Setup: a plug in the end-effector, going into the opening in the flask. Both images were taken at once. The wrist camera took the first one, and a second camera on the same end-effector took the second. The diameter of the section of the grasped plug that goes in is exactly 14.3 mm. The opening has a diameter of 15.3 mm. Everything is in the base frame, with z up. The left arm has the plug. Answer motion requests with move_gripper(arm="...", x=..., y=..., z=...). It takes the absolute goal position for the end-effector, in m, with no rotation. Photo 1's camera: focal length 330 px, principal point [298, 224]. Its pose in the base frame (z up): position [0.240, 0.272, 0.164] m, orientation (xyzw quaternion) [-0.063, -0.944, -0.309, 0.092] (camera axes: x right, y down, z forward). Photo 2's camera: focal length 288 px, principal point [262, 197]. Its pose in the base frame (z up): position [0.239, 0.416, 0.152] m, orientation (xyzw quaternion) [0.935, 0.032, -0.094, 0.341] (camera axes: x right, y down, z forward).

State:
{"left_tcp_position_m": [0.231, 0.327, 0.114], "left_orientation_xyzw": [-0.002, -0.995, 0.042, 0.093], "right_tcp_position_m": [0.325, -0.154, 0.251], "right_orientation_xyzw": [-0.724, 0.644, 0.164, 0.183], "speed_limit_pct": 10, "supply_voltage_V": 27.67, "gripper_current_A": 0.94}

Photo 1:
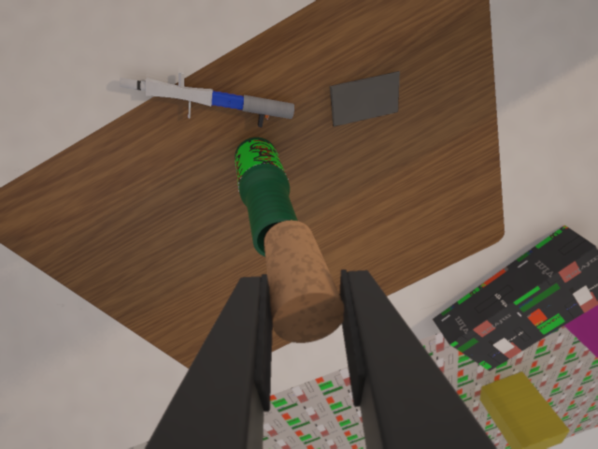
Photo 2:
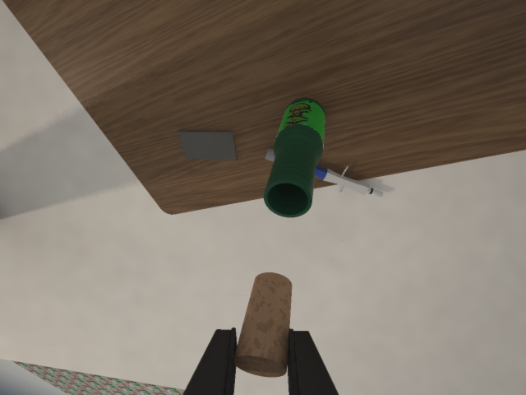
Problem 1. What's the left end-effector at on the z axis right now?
0.114 m
